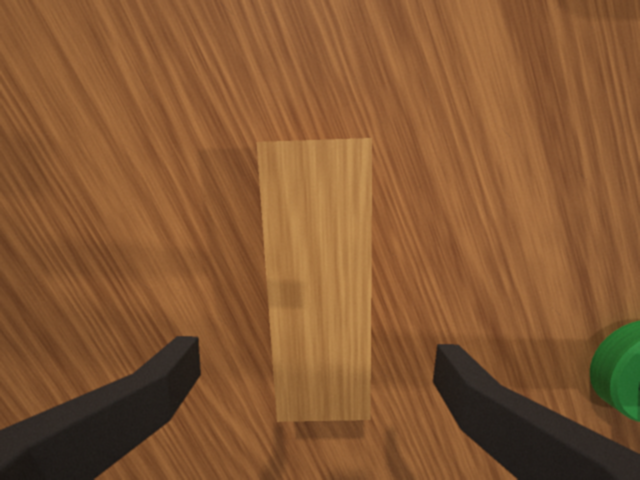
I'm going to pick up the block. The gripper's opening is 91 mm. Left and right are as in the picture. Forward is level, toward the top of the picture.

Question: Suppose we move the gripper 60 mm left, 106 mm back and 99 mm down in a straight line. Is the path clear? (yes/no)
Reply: no
